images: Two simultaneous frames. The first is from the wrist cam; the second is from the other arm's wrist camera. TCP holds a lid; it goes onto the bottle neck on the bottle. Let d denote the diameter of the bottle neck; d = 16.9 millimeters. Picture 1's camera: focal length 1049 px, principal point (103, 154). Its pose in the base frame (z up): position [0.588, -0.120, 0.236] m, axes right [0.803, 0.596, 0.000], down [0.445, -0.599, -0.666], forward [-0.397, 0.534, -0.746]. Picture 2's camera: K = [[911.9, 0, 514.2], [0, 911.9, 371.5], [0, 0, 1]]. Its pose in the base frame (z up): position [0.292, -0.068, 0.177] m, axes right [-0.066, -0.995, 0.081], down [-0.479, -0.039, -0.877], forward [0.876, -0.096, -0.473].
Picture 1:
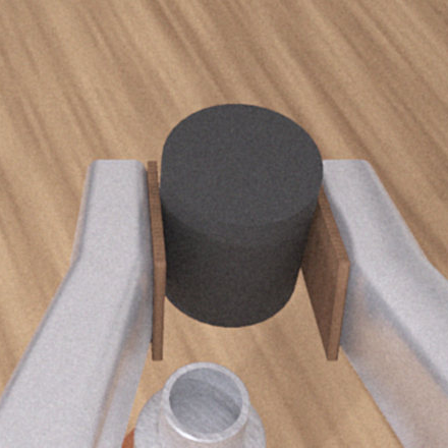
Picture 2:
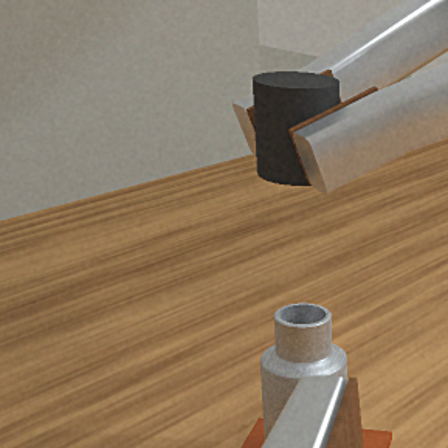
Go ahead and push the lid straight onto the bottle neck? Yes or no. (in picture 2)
Yes. It's lined up and straight, so guide it straight on.
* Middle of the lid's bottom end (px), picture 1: (225, 267)
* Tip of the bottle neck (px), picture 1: (205, 400)
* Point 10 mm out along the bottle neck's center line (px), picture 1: (209, 373)
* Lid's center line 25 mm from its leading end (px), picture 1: (241, 164)
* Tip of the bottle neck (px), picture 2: (302, 314)
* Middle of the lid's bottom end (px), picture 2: (299, 174)
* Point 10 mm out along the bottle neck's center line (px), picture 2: (301, 283)
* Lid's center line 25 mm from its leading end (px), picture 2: (296, 82)
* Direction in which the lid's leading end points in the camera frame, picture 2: [-0.08, 0.88, 0.47]
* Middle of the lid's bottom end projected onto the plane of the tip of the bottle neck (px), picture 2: (303, 314)
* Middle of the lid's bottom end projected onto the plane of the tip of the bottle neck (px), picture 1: (205, 401)
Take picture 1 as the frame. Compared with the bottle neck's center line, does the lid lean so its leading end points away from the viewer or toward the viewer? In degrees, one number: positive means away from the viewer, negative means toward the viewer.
0
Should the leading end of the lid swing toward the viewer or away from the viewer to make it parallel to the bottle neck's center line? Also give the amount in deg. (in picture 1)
0°
